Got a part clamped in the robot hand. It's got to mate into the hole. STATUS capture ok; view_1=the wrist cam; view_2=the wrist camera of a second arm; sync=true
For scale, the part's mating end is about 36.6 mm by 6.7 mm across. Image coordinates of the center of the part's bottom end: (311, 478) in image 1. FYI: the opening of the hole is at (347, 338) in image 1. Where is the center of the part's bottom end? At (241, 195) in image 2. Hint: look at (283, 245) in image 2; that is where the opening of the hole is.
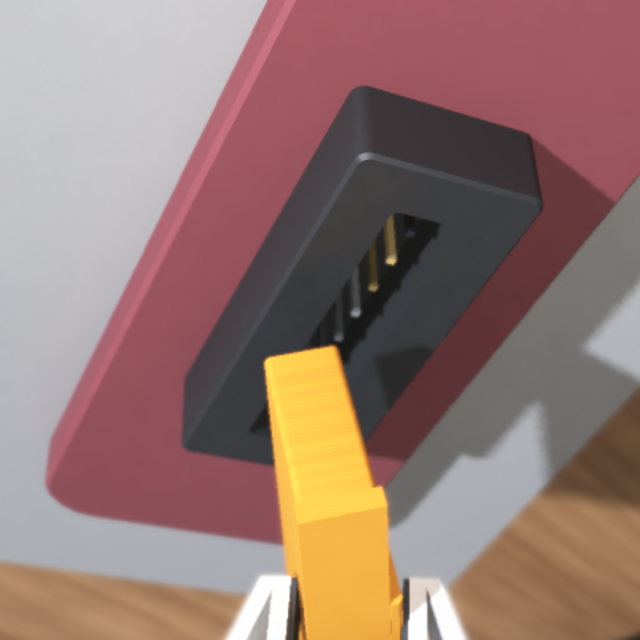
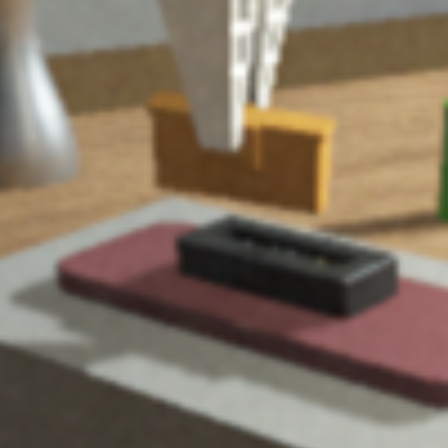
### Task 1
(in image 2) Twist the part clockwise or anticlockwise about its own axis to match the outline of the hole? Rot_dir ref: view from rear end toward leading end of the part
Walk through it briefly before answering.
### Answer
Across its leading end, its midline runs from (159, 181) to (323, 209)
Matched to the hole, that would run from (179, 167) to (306, 224)
So it's rolled about 24° anticlockwise
Answer: Clockwise

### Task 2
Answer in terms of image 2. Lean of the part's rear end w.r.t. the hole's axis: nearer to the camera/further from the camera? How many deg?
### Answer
Nearer, 11°

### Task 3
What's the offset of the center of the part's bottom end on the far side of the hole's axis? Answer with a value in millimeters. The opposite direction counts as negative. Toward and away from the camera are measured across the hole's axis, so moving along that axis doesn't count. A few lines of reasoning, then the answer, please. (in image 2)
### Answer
Image 2: leading end at (241, 195), hole at (283, 245)
Image 1: leading end at (311, 478), hole at (347, 338)
Let g be the gap along the axis, d the offset away from image 2's camera, and s the offset to the right in image 2
s ≈ -8.1 mm
In image 2 it looks 11.1 mm out along the axis: 0.94 g + 0.34 d = 11.1
In image 1 it looks -4.2 mm across the axis (right is positive): -0.95 d - 0.33 s = -4.2
Solving: g = 9.2 mm, d = 7.2 mm
Answer: 7.2

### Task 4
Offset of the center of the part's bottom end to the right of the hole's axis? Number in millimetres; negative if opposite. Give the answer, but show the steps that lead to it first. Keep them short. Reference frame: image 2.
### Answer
Leading end at (241, 195), hole at (283, 245)
Gap along the axis ≈ 9.2 mm
Pushed straight in, it lands at (244, 236)
Its miss has a component of 38.2 px to the left
Scale that way ≈ 4.7 px/mm
Offset = 38.2 / 4.7 = 8.1 mm
Answer: -8.1

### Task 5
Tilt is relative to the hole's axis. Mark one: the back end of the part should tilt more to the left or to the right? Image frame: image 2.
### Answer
left

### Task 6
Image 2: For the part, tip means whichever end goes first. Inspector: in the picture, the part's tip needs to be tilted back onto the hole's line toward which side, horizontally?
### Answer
Right

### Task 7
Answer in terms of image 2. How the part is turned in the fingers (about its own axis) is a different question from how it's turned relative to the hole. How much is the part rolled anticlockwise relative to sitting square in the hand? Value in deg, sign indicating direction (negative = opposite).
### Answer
1
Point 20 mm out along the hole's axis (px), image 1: (356, 521)
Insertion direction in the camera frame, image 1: [-0.10, -0.74, 0.67]
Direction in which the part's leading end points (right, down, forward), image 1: [-0.26, -0.63, 0.73]
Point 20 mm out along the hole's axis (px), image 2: (277, 153)
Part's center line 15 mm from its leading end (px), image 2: (240, 131)
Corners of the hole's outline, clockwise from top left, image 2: (208, 234), (231, 225), (361, 257), (340, 267)
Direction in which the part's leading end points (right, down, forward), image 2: [-0.06, 0.81, 0.59]
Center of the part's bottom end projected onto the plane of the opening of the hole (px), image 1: (309, 400)

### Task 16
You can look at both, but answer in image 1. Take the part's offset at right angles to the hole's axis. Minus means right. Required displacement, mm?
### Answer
-4.0 mm
